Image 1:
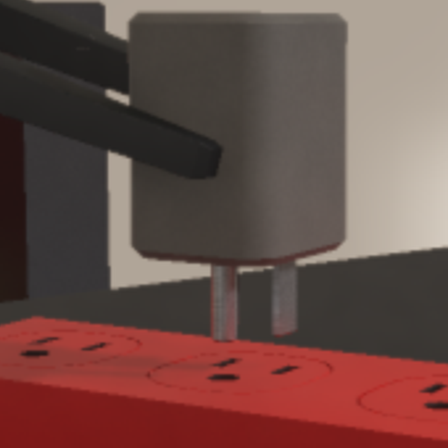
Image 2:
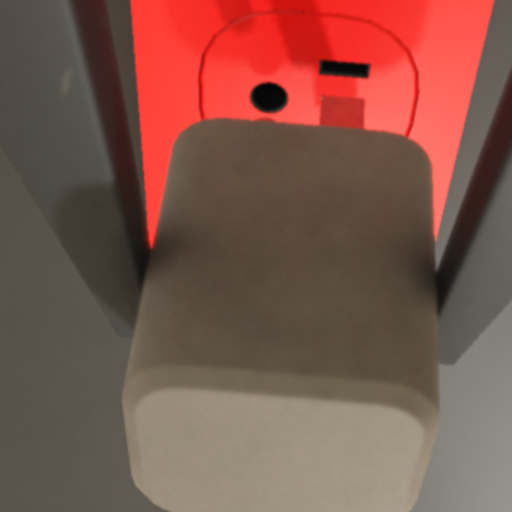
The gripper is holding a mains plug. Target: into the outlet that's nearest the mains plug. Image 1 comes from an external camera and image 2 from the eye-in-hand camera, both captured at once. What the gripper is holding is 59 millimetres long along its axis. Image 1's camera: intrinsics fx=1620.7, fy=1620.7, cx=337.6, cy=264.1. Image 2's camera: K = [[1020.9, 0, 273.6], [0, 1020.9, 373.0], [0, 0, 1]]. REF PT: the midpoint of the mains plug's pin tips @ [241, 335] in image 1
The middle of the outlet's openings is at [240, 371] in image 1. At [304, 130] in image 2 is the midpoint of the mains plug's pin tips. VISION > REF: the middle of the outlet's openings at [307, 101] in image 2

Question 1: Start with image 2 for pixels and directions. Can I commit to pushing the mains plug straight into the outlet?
Yes. It's lined up and straight, so push it straight in.

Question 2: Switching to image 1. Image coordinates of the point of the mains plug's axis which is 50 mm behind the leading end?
[240, 62]

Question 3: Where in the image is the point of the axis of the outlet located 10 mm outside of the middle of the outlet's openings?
[240, 318]

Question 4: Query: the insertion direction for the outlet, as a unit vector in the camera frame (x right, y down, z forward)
[0.00, 0.99, 0.15]

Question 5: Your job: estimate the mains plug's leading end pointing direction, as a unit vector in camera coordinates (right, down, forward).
[-0.01, 0.99, 0.15]

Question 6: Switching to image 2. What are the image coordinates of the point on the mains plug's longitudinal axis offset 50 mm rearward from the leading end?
[281, 403]

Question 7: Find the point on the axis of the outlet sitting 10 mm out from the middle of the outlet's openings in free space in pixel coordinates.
[303, 144]

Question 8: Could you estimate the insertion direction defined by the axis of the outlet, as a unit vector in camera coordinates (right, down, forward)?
[0.07, -0.80, 0.60]

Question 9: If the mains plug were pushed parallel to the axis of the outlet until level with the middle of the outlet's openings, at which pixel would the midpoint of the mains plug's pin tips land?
[307, 101]

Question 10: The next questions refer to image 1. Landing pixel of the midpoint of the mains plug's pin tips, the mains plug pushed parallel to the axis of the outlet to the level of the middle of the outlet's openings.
[241, 371]
